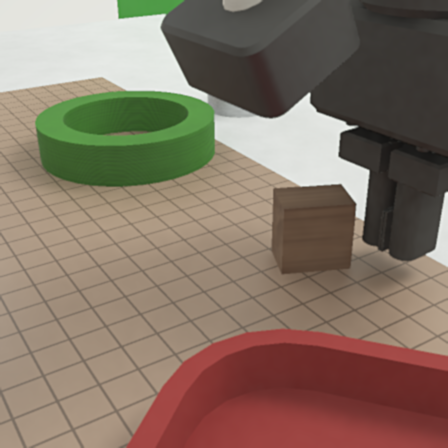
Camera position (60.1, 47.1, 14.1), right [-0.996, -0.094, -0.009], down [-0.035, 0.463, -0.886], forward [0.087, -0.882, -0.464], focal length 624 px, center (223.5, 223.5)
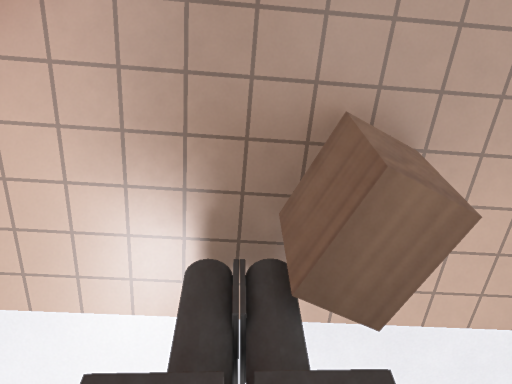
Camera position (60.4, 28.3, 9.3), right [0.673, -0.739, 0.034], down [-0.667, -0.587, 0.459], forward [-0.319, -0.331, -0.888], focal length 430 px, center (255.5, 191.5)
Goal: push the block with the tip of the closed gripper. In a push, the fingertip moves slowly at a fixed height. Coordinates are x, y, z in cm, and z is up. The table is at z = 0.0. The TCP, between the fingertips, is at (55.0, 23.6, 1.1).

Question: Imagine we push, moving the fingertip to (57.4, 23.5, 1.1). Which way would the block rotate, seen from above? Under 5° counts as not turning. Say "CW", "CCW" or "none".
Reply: none
